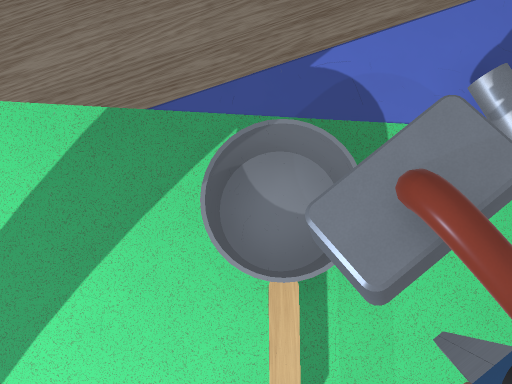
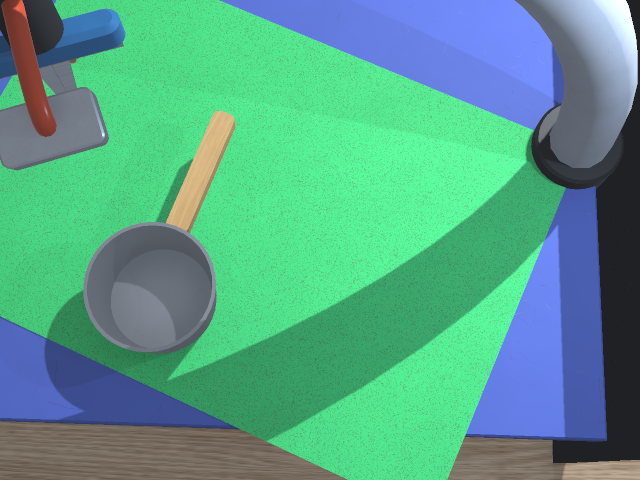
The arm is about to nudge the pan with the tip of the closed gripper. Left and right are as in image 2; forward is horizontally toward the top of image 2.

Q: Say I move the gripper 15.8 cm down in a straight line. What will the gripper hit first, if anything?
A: Nothing
